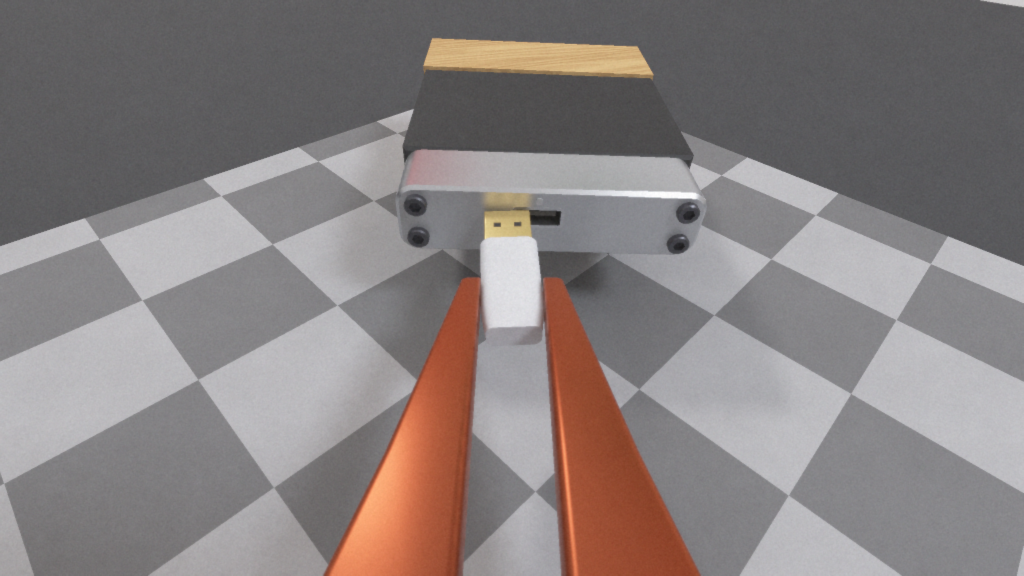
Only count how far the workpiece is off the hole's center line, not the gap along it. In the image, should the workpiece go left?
No

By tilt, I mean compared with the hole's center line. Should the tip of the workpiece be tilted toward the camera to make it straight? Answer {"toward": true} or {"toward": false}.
{"toward": false}

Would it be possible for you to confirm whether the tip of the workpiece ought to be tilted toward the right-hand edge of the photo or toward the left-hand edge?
It ought to be tilted toward the right-hand edge.

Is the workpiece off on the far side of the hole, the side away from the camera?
No

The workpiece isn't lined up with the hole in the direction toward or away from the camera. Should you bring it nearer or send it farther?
Farther

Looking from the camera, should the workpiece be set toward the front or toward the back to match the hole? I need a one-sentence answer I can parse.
It should be set toward the back.

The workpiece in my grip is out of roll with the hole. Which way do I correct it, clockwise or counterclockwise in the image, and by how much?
Clockwise, by 2°.

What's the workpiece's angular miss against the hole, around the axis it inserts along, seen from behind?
2 degrees counterclockwise

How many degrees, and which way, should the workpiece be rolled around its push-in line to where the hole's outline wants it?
2° clockwise.
